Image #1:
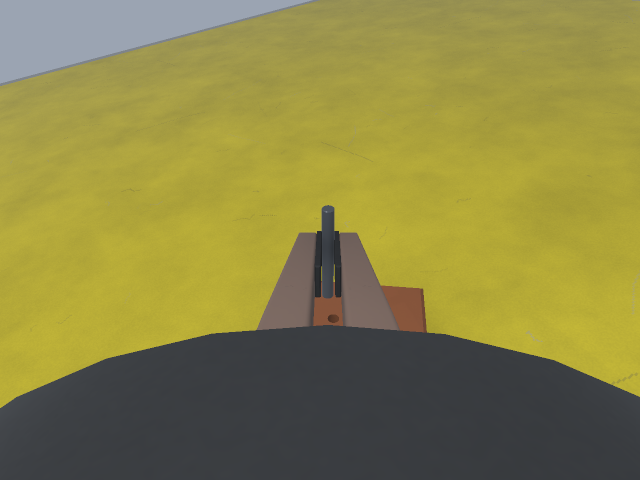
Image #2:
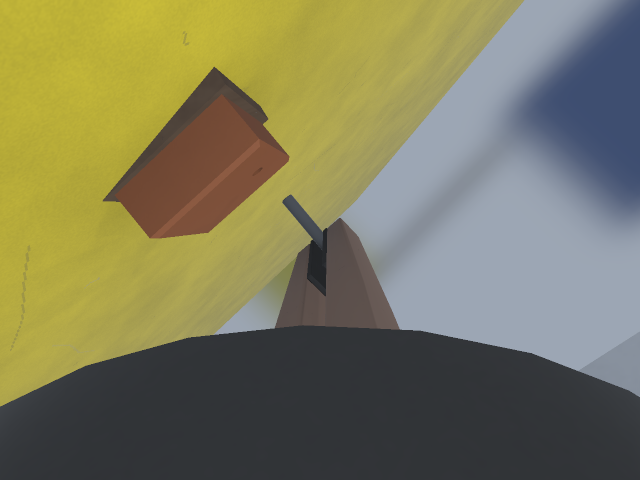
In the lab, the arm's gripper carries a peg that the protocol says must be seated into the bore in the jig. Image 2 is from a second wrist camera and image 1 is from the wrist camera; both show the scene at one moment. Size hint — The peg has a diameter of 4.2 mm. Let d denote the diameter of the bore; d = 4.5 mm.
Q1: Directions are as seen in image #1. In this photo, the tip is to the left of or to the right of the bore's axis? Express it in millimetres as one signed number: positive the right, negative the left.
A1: -2.2

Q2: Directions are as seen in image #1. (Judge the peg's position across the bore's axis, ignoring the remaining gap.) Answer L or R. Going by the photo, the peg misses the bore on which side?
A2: L

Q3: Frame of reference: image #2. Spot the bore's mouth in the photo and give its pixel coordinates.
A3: [257, 171]

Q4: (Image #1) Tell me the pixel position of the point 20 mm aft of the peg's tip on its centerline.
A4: [327, 252]

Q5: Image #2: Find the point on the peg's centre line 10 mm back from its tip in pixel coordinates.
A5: [305, 220]

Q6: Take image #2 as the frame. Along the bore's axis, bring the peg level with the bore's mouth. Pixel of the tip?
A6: [260, 167]

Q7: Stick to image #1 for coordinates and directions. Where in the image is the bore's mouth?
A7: [333, 318]

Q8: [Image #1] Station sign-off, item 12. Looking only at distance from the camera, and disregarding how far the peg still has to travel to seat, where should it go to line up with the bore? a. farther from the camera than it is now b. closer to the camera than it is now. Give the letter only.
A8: a

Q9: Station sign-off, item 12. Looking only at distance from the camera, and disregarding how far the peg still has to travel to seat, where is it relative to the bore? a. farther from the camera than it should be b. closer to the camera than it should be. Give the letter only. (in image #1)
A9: b

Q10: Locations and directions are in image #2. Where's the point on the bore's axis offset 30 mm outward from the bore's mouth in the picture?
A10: [313, 238]

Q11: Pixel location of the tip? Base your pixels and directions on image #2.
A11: [286, 198]

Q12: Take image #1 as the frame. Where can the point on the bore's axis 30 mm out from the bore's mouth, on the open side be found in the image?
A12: [334, 259]

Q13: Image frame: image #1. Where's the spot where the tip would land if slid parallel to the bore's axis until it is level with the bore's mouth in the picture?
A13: [327, 320]

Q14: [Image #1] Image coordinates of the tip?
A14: [327, 295]
